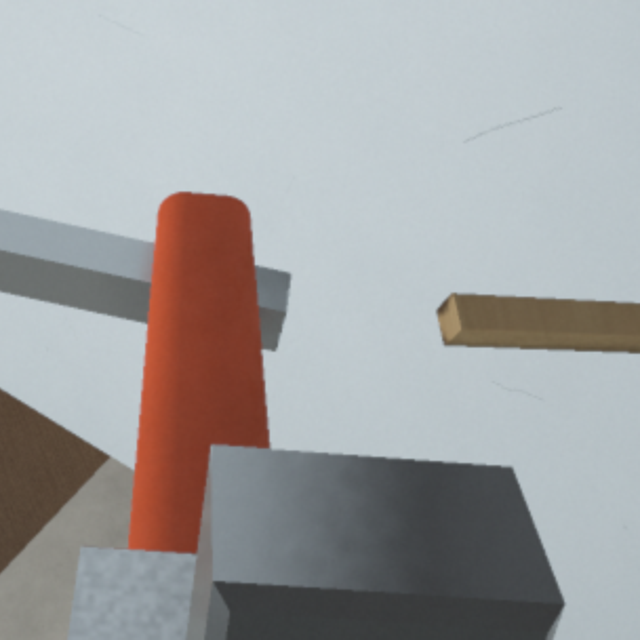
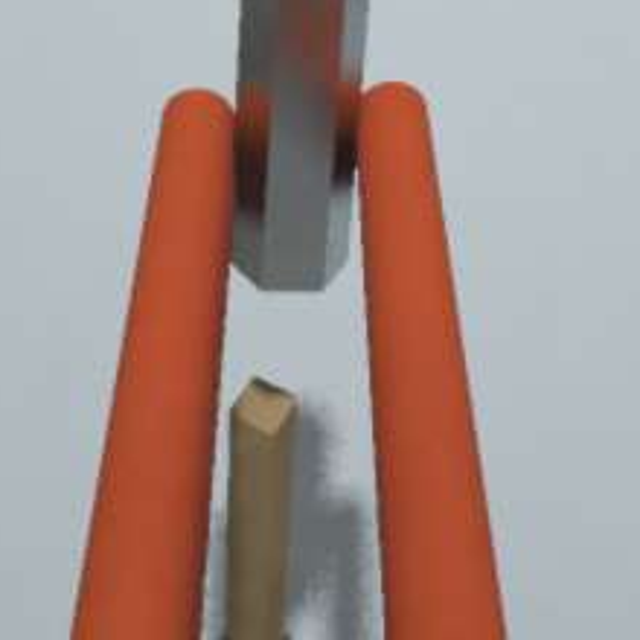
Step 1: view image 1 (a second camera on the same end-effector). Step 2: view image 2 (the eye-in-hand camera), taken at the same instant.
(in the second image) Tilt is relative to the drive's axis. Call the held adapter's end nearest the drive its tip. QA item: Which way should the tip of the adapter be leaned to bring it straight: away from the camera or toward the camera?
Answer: The tip should be leaned 15° away from the camera.
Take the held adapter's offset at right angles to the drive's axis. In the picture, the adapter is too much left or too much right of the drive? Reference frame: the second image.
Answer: Too much right
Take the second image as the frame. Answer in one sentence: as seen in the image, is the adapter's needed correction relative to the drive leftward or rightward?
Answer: Its needed correction is leftward.
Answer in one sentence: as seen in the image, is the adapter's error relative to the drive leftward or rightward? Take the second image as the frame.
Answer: Its error is rightward.
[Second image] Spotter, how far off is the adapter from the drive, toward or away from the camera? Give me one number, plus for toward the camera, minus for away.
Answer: +3.0 mm
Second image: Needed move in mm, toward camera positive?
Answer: -3.0 mm
